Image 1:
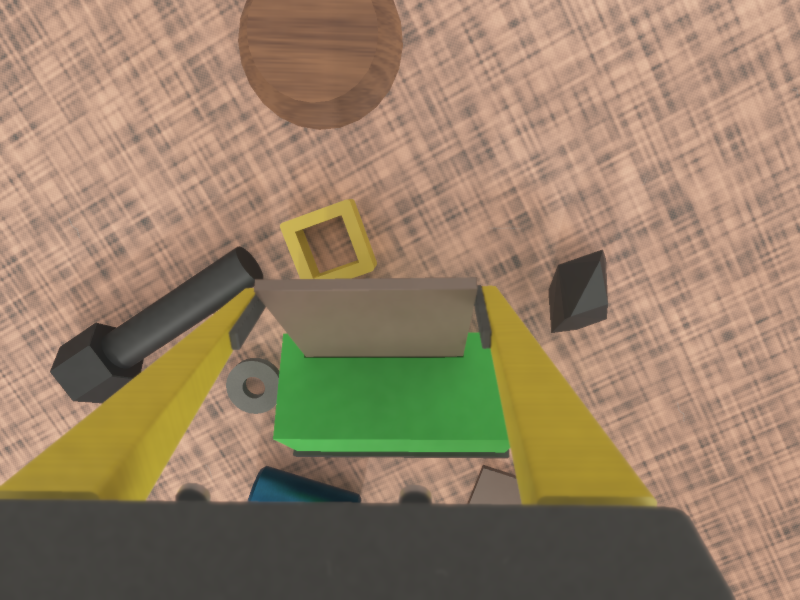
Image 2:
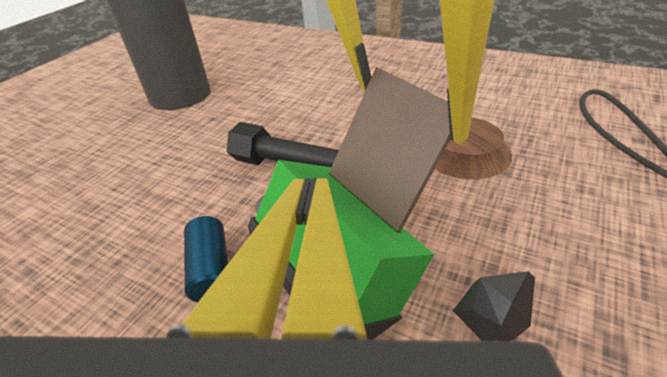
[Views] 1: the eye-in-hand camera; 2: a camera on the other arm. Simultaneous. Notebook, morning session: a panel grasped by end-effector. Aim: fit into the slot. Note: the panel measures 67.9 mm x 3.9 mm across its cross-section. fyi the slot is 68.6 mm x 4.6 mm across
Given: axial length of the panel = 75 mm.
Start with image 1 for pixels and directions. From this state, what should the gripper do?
It's lined up and straight, so push it straight in.
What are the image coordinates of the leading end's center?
[384, 352]
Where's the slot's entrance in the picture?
[383, 351]
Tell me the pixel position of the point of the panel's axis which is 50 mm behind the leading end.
[372, 312]
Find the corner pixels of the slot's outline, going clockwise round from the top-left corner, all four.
[305, 347], [462, 346], [463, 356], [304, 357]
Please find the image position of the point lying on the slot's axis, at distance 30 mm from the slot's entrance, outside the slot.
[377, 329]
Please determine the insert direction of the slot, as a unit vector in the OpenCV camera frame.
[0.05, 0.37, 0.93]
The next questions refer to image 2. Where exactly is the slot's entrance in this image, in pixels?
[361, 200]
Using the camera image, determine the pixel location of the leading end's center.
[361, 200]
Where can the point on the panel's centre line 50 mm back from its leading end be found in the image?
[397, 126]
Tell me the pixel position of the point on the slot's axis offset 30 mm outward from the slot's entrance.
[382, 157]
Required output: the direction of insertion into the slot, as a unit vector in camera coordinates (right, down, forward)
[-0.39, 0.86, 0.33]
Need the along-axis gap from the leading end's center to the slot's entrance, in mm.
0.2 mm
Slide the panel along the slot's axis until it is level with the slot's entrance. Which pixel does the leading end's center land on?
[361, 200]
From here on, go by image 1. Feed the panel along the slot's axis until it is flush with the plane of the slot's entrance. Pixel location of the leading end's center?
[384, 352]
